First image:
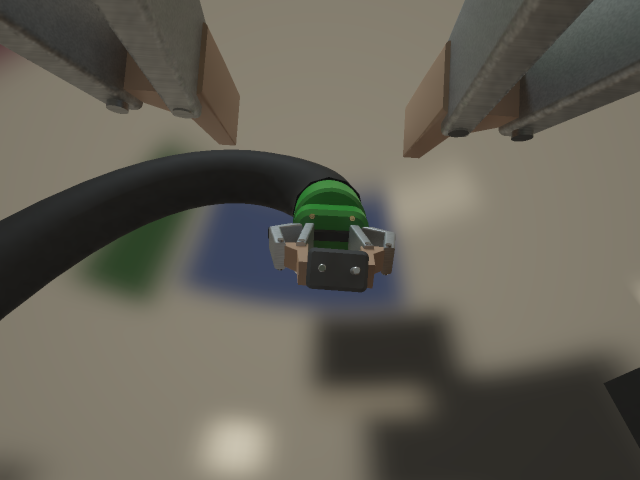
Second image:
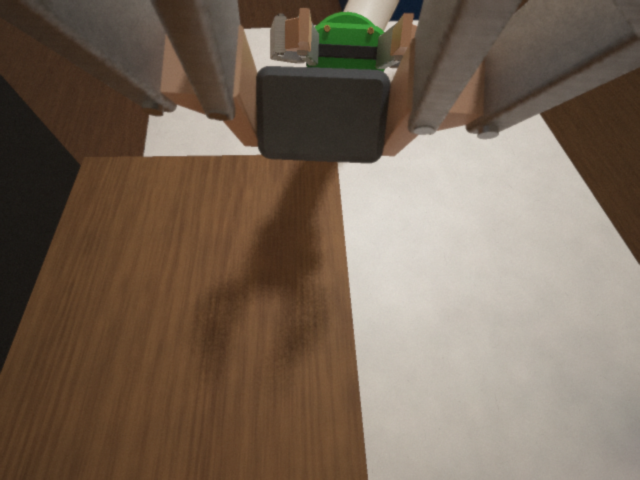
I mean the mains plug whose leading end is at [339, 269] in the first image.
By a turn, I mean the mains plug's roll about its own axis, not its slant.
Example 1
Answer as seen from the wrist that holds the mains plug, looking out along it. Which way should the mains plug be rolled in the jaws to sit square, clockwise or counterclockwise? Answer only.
clockwise

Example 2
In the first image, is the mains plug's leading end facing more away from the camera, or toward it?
toward
